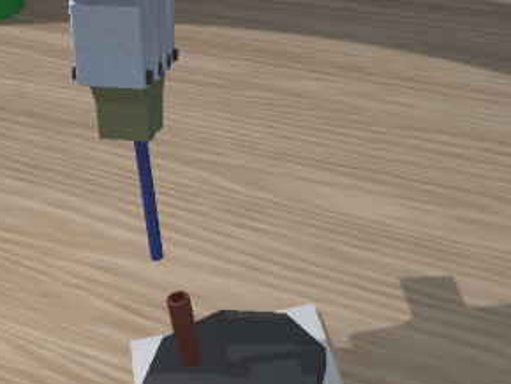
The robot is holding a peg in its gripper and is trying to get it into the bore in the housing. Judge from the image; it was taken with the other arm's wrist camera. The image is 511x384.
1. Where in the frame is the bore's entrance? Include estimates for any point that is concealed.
[177, 297]
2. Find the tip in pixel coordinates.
[157, 259]
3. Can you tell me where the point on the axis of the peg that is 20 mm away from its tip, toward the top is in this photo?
[150, 206]
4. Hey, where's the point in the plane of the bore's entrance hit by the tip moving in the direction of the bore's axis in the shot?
[163, 284]
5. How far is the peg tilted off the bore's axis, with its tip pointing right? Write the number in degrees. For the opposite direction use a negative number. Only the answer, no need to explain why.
-5
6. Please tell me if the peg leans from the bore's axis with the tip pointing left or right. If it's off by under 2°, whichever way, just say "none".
Left
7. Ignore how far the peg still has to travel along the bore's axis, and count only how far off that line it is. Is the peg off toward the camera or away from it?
away
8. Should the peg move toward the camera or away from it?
toward
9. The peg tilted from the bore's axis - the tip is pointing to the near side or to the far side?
Near side
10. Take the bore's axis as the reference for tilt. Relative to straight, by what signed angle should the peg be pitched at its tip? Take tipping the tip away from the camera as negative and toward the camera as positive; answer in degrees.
-16°
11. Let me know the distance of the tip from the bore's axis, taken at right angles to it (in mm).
10.8
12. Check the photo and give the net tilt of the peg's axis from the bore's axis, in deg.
17
